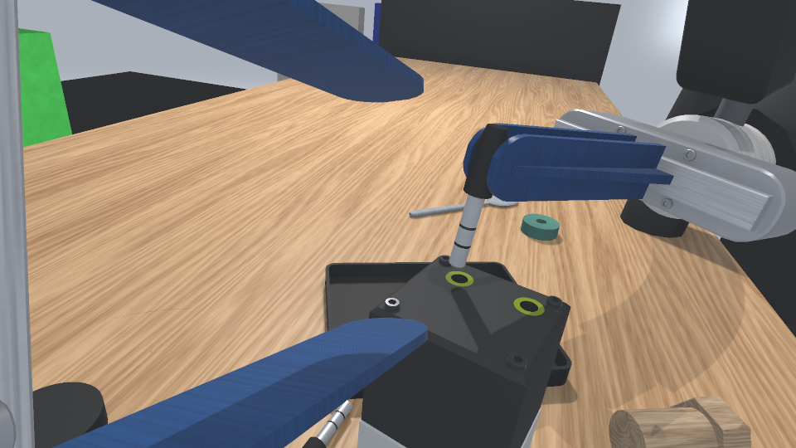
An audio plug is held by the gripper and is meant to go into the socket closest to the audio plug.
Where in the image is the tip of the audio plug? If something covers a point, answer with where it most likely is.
(456, 265)

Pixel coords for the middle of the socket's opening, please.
(459, 278)

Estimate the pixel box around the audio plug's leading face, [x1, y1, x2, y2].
[450, 262, 461, 268]

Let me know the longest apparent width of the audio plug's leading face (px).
12

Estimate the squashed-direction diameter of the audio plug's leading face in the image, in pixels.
5

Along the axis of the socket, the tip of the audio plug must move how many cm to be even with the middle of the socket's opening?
0.65 cm

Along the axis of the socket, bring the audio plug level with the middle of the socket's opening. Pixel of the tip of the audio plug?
(453, 279)

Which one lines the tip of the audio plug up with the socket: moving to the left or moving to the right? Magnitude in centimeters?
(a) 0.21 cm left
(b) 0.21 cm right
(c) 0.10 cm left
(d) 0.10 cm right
b

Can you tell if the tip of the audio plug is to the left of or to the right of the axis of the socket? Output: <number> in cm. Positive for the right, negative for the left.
-0.21

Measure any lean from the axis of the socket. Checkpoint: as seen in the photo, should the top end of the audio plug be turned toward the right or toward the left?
left

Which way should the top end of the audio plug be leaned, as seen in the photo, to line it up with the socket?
Left

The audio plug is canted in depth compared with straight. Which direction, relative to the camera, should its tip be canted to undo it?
Away from the camera
